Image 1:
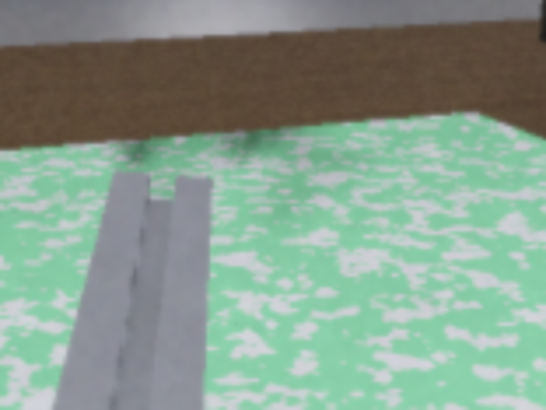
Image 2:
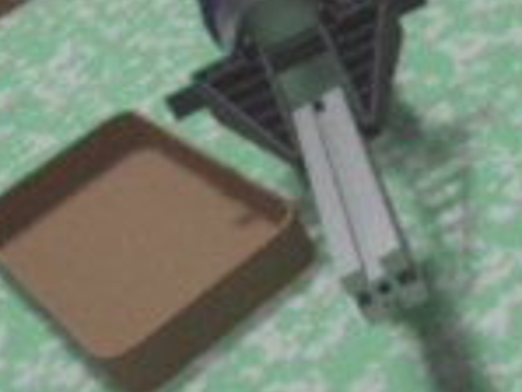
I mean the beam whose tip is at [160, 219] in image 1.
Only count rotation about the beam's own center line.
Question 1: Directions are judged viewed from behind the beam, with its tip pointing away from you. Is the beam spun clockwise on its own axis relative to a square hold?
yes

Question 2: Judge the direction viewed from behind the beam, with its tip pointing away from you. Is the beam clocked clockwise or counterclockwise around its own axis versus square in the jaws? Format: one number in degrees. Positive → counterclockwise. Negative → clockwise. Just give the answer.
-4
